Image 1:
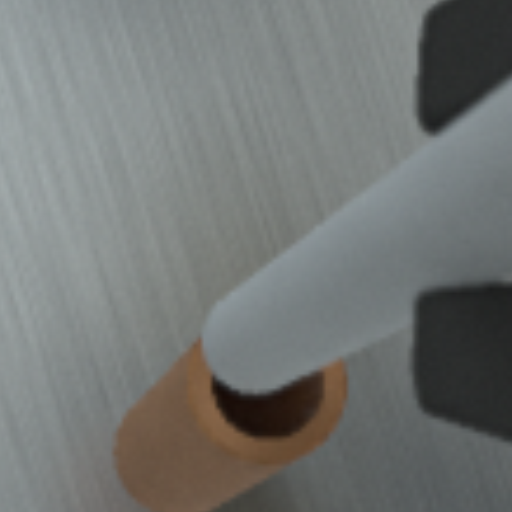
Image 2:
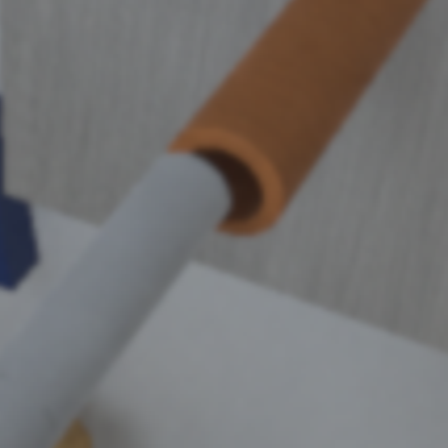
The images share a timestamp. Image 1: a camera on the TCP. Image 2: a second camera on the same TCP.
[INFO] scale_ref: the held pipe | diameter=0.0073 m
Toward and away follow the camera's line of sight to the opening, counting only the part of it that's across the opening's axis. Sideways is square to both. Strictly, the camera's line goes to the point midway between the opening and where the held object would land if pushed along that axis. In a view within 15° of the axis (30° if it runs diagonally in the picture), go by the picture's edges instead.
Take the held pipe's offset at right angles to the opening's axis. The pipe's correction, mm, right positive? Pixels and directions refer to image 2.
1.9 mm

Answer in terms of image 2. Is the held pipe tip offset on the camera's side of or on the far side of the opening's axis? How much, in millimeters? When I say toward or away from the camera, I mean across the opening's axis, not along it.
Camera's side, 2.2 mm

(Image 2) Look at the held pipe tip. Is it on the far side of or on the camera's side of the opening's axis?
Camera's side

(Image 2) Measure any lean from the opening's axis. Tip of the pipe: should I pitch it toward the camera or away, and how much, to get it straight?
Away, 3°

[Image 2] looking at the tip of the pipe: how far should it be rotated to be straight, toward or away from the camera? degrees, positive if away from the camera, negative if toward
+3°

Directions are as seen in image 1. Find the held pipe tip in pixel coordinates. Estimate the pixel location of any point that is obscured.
(255, 340)

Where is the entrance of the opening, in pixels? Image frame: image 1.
(268, 383)

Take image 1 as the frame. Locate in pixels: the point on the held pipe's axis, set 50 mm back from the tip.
(405, 249)

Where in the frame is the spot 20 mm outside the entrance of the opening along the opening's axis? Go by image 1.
(319, 344)

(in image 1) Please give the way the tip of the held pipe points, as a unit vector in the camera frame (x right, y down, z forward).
[0.00, 0.04, 1.00]

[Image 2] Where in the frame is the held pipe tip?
(190, 187)

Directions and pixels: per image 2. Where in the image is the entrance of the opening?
(221, 184)

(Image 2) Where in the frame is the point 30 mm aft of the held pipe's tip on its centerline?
(18, 407)

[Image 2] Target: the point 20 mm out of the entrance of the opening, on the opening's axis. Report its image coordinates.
(125, 311)

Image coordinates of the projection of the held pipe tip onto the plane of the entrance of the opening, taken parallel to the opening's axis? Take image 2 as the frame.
(214, 157)

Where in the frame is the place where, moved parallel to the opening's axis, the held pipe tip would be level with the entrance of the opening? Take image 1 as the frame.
(242, 351)
